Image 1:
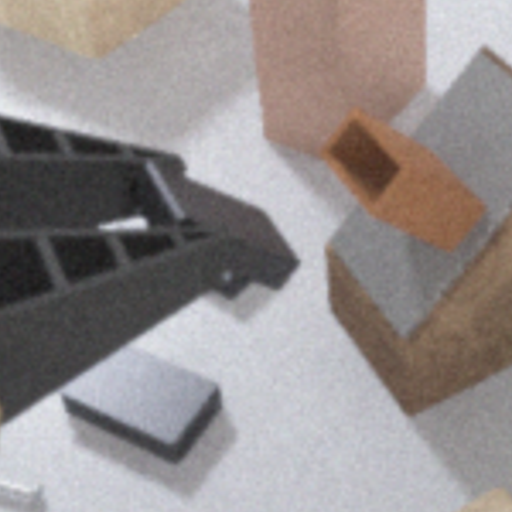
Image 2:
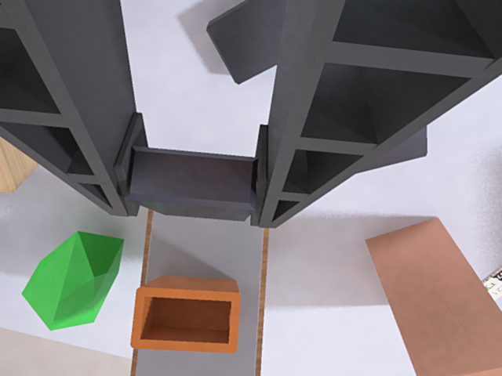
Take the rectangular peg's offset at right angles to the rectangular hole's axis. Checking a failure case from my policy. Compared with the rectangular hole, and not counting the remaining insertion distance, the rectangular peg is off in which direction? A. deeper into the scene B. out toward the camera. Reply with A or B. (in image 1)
A

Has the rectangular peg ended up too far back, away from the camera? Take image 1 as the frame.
Yes

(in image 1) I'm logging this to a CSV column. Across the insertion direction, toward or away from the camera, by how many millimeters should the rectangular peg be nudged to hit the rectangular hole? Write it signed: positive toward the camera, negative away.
15.9

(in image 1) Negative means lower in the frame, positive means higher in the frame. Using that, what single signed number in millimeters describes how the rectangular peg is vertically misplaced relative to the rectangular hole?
-35.3 mm

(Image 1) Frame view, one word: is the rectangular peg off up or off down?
down

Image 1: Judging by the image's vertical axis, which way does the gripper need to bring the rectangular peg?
Up
